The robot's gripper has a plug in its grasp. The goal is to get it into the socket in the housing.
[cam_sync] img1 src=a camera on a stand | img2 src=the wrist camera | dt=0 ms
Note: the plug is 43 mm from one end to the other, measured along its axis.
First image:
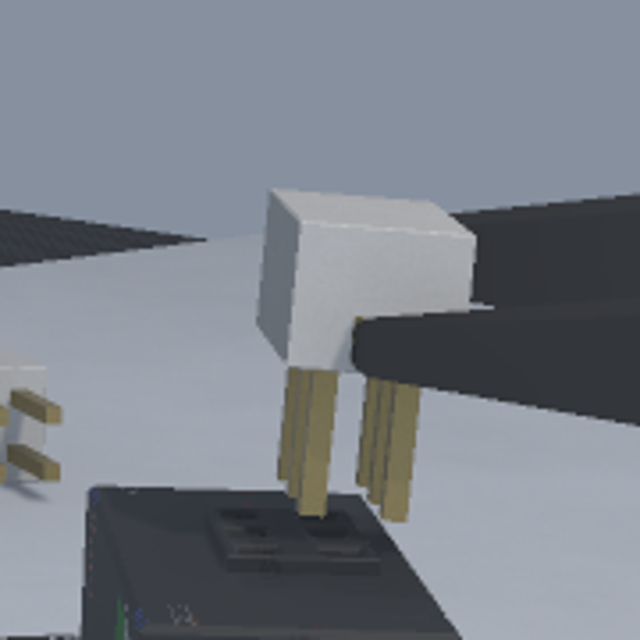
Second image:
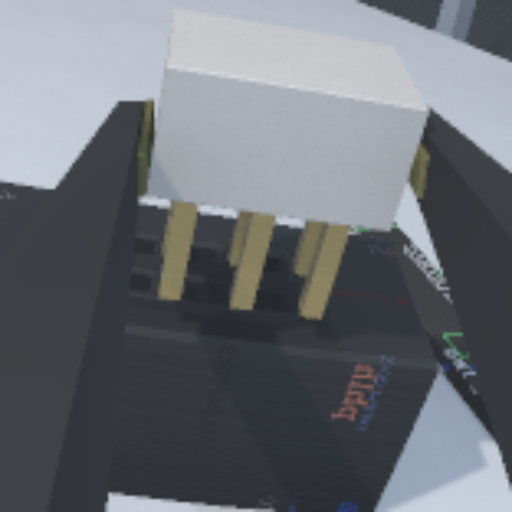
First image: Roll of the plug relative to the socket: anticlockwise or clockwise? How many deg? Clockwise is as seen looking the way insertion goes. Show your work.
Across its tip, its midline runs from (287, 495) to (392, 503)
Matched to the socket, that would run from (287, 495) to (392, 503)
So it's rolled about 0°
Final answer: 0°
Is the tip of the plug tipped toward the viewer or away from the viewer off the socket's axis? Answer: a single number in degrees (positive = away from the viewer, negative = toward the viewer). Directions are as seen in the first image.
0
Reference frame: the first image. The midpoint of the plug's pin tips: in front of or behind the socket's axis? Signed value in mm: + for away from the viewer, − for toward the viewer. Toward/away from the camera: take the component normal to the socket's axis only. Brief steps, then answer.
The first image: tip at (340, 499), socket at (289, 531)
The second image: tip at (239, 280), socket at (204, 269)
Let g be the gap along the axis, d the offset away from the first image's camera, and s the offset to the right in the first image
s ≈ 7.1 mm
In the first image it looks 5.2 mm out along the axis: 0.98 g + 0.21 d = 5.2
In the second image it looks 6.4 mm across the axis (right is positive): 1.0 d - 0.03 s = 6.4
Solving: g = 3.9 mm, d = 6.6 mm
Final answer: 6.6
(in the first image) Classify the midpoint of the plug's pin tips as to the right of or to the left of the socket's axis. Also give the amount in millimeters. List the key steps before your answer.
Tip at (340, 499), socket at (289, 531)
Gap along the axis ≈ 4.0 mm
Pushed straight in, it lands at (338, 525)
Its miss has a component of 48.4 px to the right
Scale that way ≈ 6.85 px/mm
Offset = 48.4 / 6.85 = 7.1 mm
Final answer: 7.1 mm right
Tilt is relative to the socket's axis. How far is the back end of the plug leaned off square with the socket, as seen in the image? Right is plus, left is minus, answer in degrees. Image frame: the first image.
3°
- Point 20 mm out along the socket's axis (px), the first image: (297, 396)
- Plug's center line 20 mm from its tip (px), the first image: (353, 365)
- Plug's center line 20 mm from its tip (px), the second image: (263, 183)
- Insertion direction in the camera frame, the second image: [-0.17, 0.90, 0.41]
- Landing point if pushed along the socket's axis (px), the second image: (235, 299)
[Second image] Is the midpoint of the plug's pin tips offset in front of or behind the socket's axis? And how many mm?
7.1 mm in front
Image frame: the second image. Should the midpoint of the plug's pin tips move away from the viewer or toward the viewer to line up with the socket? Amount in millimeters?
7.1 mm away
